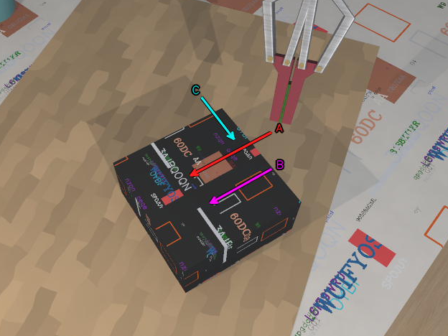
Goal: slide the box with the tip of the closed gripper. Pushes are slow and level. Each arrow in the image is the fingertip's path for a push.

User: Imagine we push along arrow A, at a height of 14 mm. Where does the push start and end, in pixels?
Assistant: From (270, 132) to (191, 175)

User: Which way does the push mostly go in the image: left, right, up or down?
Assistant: left

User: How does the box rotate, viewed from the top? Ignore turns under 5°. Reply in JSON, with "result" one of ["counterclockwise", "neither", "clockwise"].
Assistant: {"result": "counterclockwise"}
